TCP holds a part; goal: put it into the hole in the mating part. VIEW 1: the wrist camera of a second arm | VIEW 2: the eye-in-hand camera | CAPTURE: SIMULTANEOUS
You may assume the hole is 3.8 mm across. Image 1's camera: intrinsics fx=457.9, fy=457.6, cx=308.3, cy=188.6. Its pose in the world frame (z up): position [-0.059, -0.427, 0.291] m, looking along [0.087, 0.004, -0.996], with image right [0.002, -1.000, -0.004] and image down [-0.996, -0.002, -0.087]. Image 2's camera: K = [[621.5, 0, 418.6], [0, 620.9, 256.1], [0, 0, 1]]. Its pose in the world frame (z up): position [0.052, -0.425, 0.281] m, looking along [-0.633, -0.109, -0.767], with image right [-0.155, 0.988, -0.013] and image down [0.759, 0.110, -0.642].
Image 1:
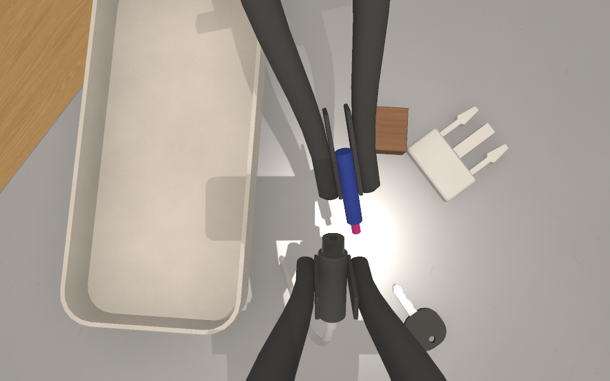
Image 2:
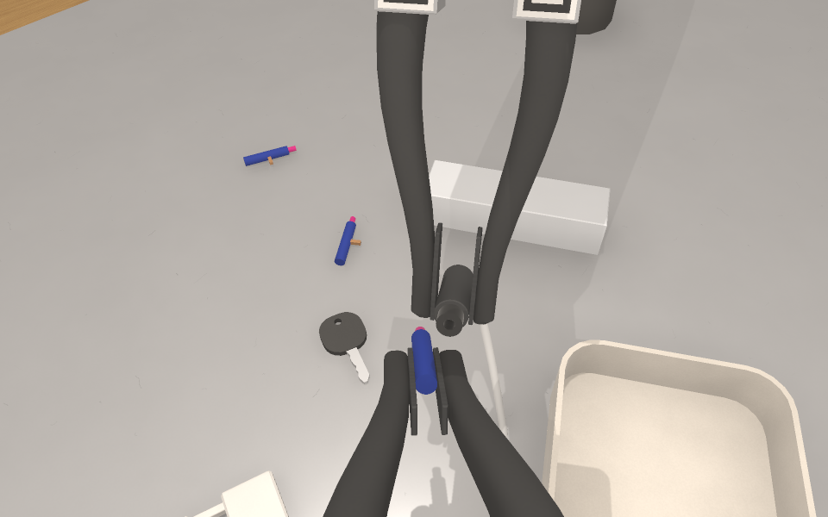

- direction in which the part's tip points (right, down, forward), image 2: [-0.05, -0.30, 0.95]
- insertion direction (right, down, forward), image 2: [0.14, -0.39, 0.91]
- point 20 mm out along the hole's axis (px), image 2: (442, 357)

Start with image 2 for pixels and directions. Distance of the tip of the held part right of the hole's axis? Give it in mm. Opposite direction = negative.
-9
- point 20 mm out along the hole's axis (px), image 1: (334, 190)
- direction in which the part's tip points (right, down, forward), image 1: [0.18, 0.87, 0.46]
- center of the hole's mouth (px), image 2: (449, 324)
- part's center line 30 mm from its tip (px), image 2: (425, 374)
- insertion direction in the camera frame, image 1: [0.00, 0.93, 0.37]
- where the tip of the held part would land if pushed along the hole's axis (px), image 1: (356, 234)
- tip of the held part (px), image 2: (420, 331)
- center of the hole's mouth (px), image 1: (333, 237)
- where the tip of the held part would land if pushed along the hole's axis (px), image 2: (420, 329)
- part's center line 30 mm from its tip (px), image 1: (345, 164)
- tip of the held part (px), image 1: (356, 232)
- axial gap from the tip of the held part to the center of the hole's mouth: 1 mm

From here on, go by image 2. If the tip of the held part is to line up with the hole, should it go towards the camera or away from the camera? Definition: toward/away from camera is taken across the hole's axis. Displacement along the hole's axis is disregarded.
towards

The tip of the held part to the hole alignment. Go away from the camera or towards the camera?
towards

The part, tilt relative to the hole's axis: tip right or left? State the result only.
left

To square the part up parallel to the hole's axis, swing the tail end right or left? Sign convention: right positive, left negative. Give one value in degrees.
-9.6

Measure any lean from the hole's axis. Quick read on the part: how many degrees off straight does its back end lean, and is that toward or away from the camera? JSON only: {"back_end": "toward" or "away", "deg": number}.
{"back_end": "toward", "deg": 7.6}
